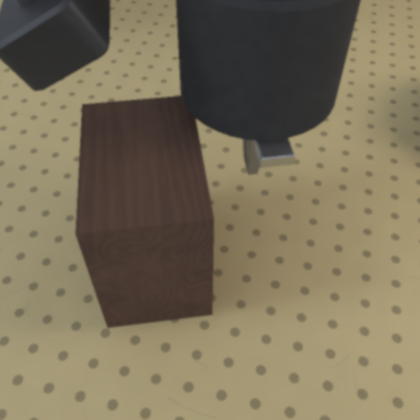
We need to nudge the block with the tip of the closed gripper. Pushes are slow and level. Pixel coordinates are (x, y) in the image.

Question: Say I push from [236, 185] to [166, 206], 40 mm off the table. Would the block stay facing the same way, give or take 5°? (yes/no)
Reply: yes
